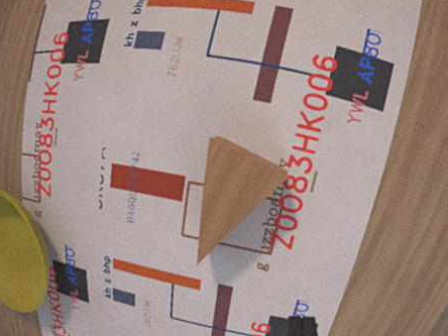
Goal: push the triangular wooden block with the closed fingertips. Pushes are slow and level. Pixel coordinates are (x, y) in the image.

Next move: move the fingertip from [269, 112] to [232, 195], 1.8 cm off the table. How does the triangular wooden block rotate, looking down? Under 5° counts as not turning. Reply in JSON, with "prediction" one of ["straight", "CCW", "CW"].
{"prediction": "straight"}
